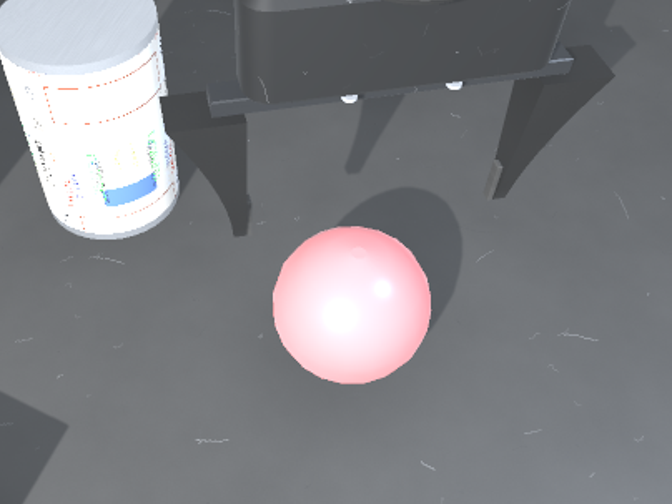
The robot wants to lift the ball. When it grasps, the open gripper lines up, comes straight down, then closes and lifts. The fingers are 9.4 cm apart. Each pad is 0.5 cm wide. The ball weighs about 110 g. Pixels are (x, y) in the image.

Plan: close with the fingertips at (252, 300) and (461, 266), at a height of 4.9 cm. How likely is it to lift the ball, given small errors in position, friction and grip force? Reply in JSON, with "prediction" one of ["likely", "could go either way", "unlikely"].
{"prediction": "could go either way"}
